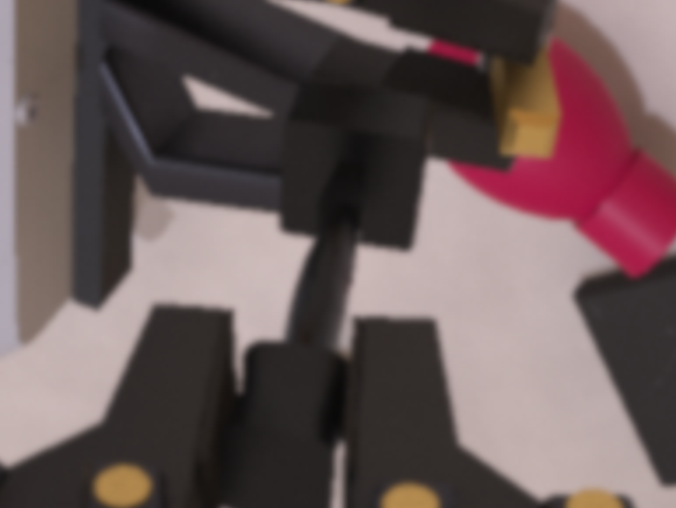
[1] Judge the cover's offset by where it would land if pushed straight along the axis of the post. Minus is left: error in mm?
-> -21.8 mm

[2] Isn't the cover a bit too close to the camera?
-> Yes

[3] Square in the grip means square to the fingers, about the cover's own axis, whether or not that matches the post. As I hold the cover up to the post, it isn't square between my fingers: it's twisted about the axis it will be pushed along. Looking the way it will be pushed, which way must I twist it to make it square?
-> Counterclockwise

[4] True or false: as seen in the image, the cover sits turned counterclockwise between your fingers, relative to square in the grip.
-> False

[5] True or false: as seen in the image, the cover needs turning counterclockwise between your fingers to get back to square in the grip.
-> True

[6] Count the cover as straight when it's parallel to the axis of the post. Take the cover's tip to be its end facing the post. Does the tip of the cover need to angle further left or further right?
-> Further left

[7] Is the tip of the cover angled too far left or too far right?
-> Too far right

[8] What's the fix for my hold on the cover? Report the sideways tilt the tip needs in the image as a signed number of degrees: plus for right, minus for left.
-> -7°
